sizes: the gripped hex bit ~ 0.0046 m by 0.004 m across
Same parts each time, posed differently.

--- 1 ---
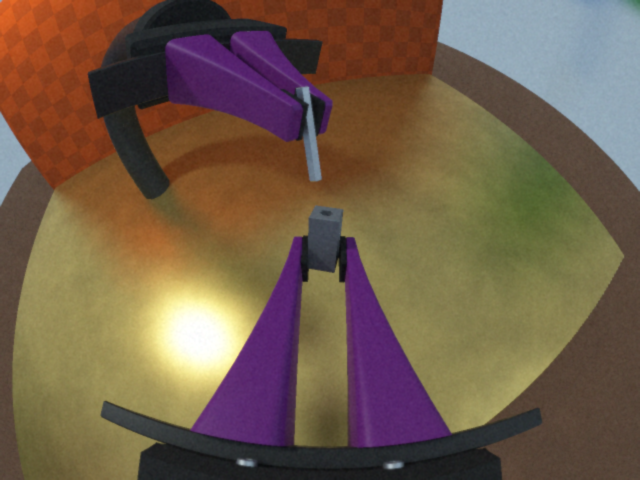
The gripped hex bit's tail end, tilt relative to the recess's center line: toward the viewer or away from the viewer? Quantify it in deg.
away, 3°
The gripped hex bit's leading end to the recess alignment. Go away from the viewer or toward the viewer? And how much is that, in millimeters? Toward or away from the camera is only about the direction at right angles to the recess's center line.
away, 3 mm
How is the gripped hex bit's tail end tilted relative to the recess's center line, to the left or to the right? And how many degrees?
left, 10°
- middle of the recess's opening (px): (326, 212)

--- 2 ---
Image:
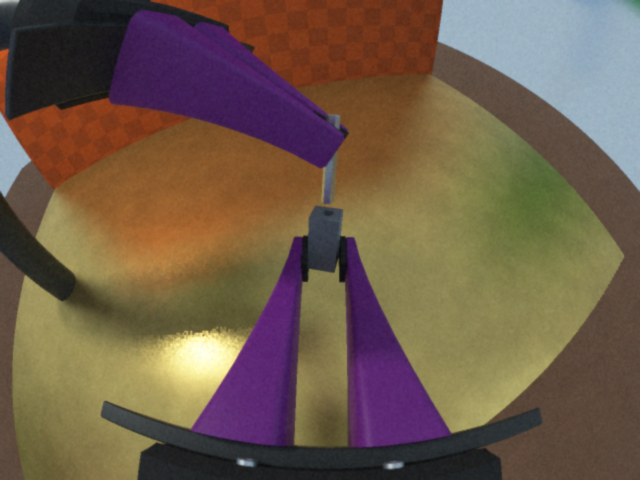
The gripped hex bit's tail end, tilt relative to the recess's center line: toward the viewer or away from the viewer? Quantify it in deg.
0°
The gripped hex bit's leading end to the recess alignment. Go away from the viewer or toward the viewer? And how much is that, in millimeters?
0 mm
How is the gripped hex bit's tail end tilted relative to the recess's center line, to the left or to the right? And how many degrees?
0°
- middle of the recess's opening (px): (326, 212)
